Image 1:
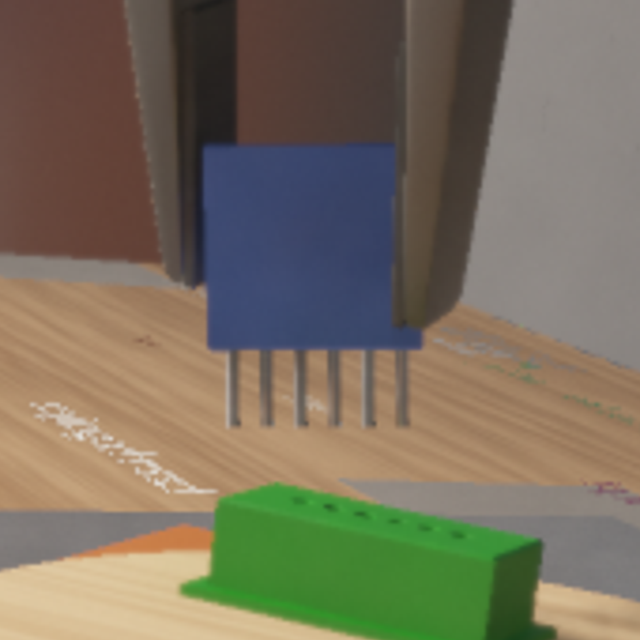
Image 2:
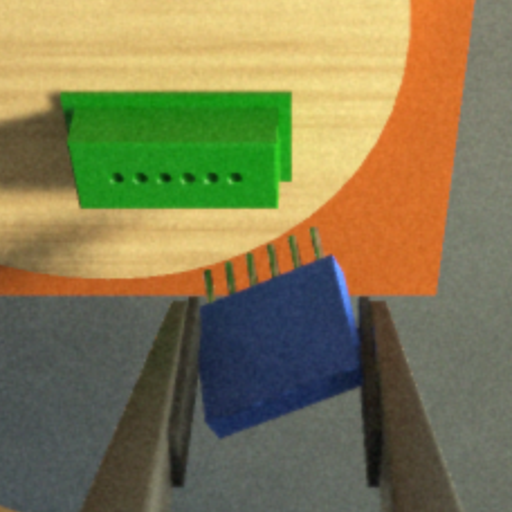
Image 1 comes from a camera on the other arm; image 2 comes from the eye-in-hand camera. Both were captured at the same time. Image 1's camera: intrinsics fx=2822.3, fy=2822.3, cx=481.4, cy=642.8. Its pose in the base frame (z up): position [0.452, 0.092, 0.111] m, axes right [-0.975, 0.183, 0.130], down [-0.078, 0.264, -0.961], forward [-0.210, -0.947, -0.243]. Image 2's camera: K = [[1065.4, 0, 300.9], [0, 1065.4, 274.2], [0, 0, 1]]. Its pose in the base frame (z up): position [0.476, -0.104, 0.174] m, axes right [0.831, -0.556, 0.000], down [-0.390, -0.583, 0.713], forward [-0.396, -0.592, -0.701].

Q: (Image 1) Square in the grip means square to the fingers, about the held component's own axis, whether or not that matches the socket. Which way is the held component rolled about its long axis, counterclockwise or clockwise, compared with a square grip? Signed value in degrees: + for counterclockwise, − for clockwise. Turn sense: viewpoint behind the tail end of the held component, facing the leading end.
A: 22
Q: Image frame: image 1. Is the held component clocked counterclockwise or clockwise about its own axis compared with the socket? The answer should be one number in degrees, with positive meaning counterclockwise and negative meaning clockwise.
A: 22
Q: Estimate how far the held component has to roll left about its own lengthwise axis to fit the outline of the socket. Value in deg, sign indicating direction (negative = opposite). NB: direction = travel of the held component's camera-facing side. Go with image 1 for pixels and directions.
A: 22
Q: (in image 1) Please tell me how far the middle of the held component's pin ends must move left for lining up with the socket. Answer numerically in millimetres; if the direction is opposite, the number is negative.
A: -7.4
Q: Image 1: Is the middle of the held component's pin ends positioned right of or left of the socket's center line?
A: left
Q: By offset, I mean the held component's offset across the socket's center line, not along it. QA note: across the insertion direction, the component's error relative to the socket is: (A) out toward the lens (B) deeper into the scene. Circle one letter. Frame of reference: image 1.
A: B
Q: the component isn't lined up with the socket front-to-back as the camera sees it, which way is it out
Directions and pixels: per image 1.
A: back, away from the camera
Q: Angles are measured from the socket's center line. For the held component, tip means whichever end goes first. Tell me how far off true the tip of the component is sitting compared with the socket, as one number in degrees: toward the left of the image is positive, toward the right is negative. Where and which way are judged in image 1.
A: -8°
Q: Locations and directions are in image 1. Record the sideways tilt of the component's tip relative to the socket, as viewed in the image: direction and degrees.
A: Right, 8°
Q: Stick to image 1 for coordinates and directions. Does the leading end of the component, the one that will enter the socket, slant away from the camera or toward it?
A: toward
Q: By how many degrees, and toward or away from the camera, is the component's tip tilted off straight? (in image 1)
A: 4 degrees, toward the camera.
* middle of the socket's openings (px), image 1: (380, 518)
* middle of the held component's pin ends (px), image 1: (318, 426)
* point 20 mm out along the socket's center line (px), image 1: (405, 318)
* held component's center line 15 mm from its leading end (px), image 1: (315, 280)
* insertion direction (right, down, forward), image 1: [-0.13, 0.96, 0.24]
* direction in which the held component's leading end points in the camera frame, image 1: [0.01, 0.98, 0.17]
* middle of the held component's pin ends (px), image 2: (260, 251)
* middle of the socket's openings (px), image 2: (175, 178)
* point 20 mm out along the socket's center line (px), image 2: (163, 275)
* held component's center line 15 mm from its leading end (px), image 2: (273, 326)
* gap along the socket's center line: 5.9 mm
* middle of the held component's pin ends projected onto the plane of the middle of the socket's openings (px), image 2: (261, 224)
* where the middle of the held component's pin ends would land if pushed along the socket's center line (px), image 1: (311, 482)
